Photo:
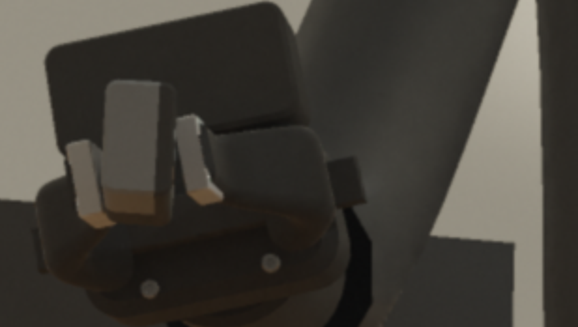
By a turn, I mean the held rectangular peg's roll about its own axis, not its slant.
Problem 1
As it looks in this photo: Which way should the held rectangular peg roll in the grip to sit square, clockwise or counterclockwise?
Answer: counterclockwise
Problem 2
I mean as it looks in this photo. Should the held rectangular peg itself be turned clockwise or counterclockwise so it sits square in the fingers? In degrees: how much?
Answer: counterclockwise, 15°
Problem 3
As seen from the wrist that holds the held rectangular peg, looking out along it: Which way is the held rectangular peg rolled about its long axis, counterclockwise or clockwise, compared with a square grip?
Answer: counterclockwise
